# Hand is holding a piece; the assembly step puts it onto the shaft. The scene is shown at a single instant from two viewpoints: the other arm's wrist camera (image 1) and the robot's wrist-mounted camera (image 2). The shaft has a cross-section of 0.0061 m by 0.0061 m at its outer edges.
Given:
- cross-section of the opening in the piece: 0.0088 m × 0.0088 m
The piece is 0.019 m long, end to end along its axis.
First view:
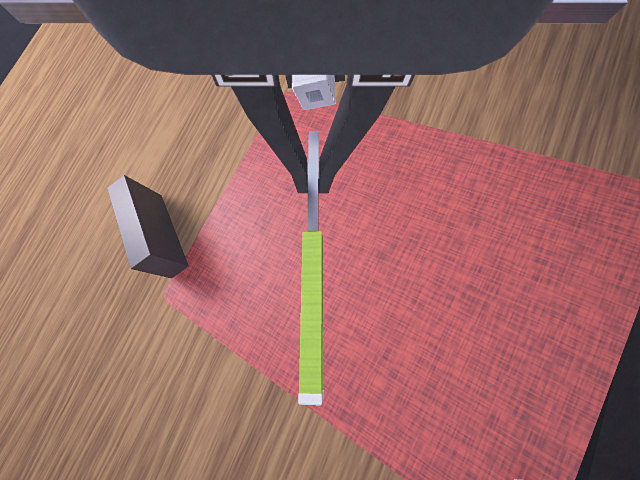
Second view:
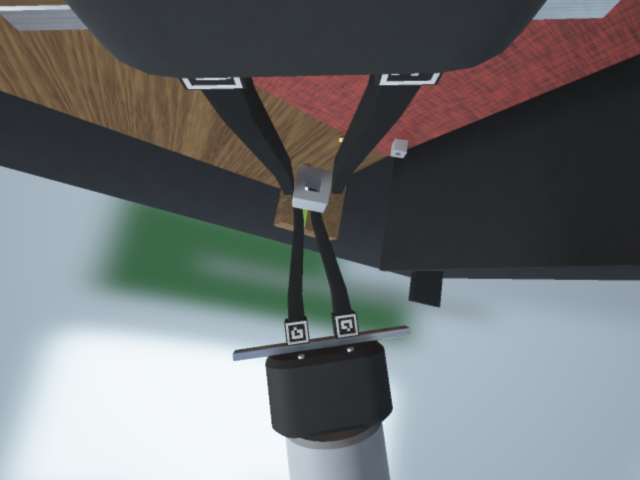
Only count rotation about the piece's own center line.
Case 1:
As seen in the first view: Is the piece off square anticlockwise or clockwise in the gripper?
anticlockwise
